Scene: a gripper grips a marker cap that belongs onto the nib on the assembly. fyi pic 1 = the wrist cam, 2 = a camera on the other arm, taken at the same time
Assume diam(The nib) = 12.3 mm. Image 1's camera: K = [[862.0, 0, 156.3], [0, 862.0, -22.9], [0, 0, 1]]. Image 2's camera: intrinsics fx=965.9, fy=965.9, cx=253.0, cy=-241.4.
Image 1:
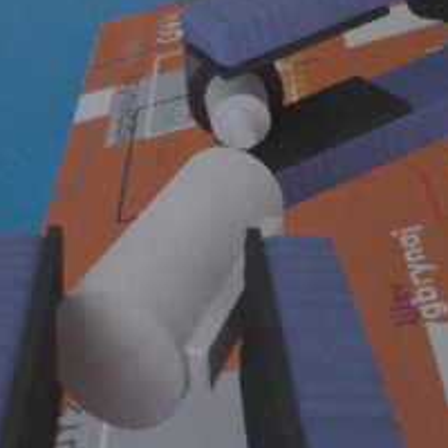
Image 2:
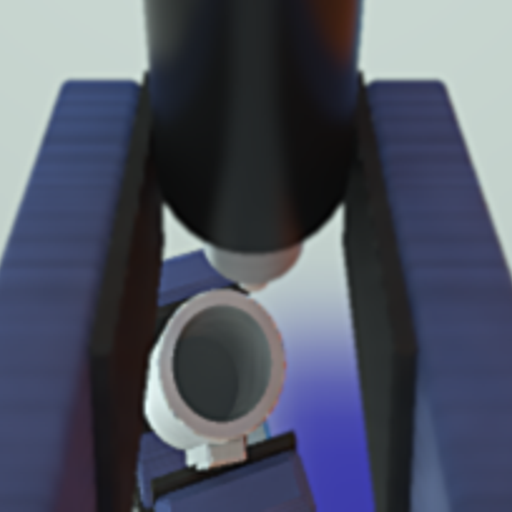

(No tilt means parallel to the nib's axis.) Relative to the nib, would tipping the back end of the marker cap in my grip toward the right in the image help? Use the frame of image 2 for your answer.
Yes
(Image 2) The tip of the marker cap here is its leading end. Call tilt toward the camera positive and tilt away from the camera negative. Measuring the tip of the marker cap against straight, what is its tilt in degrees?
+22°
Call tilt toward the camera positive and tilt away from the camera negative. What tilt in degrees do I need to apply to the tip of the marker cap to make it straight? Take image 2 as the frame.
-22°
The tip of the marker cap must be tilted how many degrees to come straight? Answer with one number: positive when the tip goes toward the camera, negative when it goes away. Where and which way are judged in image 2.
-22°
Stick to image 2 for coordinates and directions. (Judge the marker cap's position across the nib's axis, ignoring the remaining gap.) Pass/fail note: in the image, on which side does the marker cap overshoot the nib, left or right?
Left
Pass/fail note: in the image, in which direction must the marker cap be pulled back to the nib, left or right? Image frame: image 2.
Right
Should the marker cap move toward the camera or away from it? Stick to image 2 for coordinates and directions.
toward
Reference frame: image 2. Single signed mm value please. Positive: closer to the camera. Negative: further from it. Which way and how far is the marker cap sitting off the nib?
-3.8
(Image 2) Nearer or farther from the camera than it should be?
farther
